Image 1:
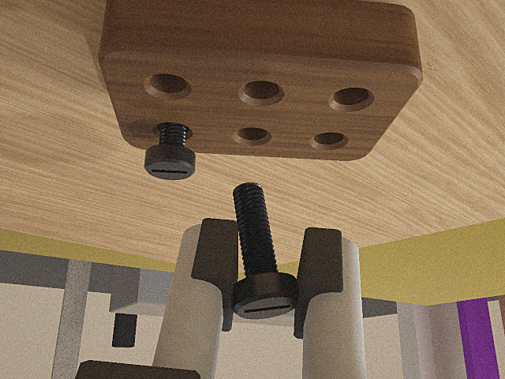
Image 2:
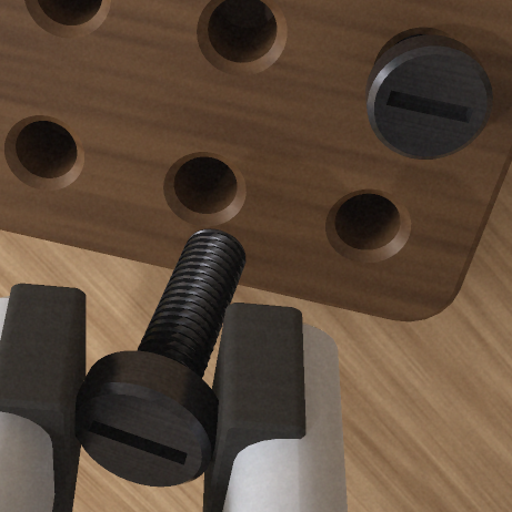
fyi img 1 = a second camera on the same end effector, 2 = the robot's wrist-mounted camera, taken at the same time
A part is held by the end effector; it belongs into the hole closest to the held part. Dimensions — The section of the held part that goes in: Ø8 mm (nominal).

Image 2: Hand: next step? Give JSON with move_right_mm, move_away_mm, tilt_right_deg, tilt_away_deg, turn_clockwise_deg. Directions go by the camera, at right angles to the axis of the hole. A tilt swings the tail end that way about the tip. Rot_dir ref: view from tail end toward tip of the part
{"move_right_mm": -3.1, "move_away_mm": 4.6, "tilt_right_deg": 9, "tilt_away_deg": -11, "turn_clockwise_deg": 0}
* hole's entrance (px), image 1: (261,94)
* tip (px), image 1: (247,190)
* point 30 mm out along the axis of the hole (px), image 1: (260,199)
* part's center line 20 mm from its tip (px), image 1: (259,261)
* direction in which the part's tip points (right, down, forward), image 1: [-0.15, -0.84, 0.53]
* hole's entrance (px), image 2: (204,189)
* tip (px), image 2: (216,252)
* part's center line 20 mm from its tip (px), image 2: (169,363)
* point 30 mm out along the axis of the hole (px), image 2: (182,295)
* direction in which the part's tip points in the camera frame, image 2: [0.32, -0.59, 0.74]
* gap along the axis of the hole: 25.9 mm
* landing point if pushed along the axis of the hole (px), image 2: (230,166)
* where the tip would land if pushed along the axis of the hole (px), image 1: (249,102)

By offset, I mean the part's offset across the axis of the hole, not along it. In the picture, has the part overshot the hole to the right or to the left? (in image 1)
It has overshot to the left.

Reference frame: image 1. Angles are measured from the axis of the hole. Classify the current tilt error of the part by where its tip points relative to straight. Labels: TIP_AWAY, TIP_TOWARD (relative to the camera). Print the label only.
TIP_AWAY

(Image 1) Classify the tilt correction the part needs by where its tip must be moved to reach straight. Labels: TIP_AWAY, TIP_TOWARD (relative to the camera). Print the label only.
TIP_TOWARD
